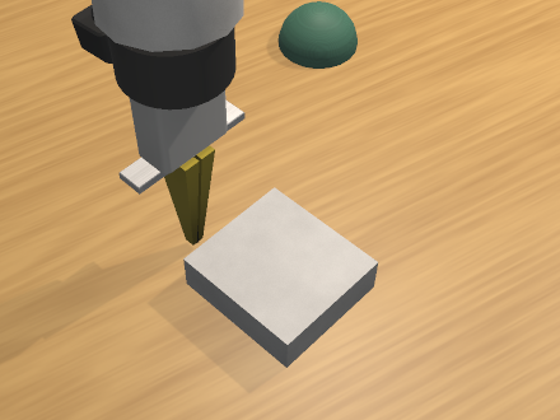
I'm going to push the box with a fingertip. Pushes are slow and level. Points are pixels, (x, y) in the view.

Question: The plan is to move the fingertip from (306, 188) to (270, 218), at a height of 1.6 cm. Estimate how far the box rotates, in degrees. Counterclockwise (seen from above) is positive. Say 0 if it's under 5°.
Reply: 11
